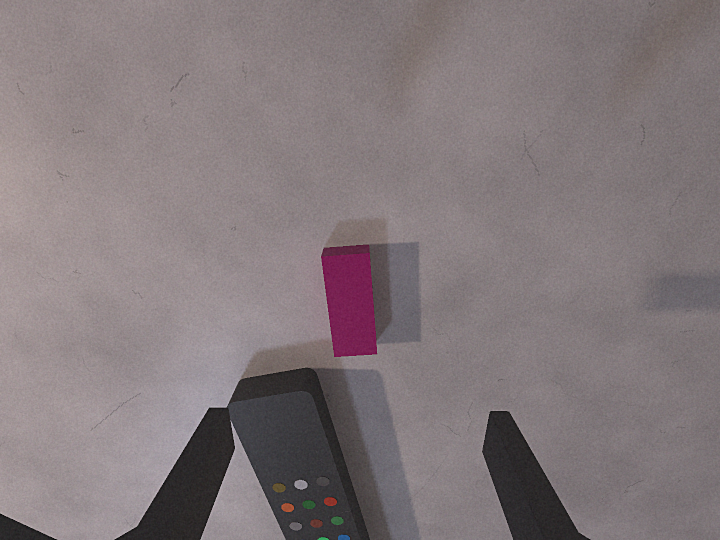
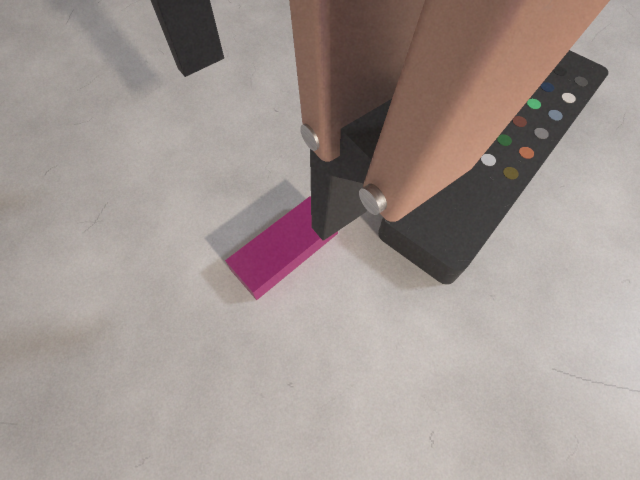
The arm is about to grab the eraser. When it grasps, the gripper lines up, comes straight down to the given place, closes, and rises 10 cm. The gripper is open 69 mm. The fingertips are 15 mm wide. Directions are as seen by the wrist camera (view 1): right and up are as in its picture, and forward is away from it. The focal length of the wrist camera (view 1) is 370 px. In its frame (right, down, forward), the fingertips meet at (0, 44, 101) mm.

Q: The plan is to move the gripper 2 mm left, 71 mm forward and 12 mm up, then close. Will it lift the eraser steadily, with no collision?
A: Yes.

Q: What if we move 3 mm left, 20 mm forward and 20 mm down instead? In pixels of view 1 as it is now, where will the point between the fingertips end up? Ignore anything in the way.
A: (351, 464)

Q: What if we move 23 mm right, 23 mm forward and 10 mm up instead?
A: (428, 371)

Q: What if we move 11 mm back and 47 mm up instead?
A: (358, 255)
